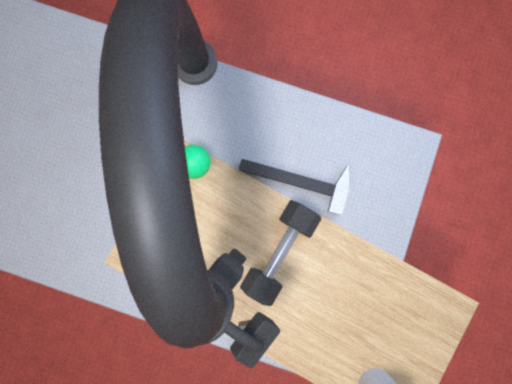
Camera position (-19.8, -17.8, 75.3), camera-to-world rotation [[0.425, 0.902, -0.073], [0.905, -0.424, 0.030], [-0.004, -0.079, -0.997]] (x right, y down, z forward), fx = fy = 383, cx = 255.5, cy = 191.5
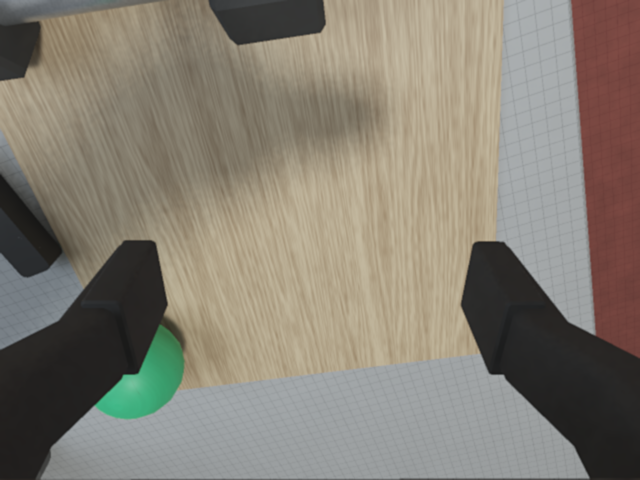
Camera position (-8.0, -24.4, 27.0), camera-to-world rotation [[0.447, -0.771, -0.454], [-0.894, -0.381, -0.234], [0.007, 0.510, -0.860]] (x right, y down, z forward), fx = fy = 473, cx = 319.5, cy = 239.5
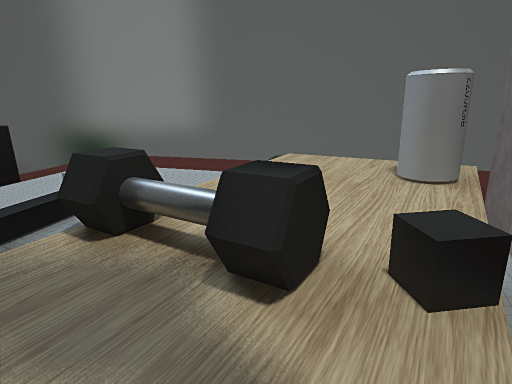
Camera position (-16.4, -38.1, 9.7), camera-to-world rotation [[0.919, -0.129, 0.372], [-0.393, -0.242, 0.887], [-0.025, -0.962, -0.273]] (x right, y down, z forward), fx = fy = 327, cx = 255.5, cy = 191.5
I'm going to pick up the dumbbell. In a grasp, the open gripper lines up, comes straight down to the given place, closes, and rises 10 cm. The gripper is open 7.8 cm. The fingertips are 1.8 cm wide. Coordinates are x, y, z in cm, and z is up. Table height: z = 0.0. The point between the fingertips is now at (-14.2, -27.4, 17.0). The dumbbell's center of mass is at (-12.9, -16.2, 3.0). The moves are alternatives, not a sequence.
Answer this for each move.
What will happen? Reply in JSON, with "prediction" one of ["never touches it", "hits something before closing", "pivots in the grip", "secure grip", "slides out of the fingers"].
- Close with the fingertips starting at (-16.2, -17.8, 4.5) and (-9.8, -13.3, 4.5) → {"prediction": "never touches it"}
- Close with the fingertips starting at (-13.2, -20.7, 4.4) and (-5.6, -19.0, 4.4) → {"prediction": "slides out of the fingers"}
